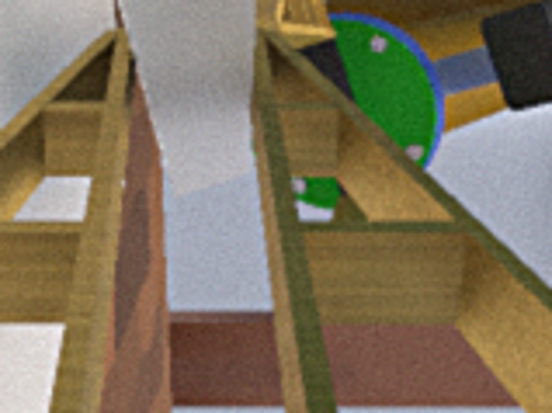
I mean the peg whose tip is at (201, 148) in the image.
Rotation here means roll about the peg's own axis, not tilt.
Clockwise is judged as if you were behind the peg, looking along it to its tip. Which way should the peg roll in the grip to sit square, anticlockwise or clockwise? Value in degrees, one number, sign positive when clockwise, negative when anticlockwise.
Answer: 17
